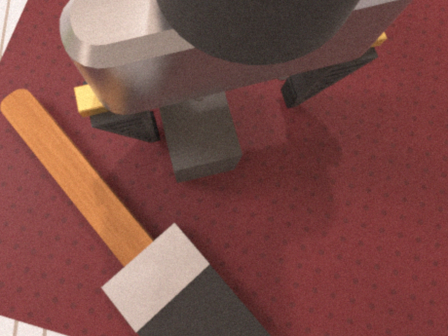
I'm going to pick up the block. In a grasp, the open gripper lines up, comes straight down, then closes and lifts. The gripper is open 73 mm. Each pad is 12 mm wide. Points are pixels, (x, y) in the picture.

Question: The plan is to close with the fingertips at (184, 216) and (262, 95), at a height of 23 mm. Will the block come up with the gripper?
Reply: No.
